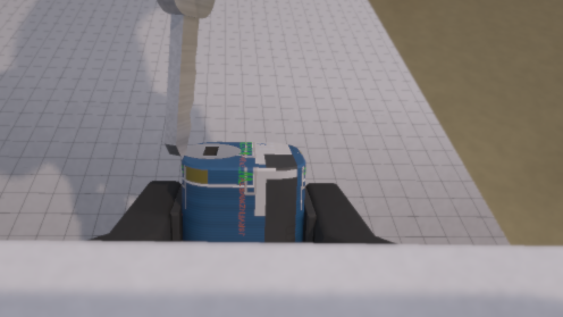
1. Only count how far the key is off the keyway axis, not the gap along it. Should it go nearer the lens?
No
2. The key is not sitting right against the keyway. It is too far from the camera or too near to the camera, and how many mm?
Too near to the camera, by 3.4 mm.
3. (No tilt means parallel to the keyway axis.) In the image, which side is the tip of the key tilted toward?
Left
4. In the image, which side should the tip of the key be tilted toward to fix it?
Right
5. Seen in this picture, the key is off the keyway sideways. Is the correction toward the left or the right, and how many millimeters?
Toward the right, 7.5 mm
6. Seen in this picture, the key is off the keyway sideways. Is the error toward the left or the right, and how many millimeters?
Toward the left, 7.5 mm
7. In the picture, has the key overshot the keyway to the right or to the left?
It has overshot to the left.
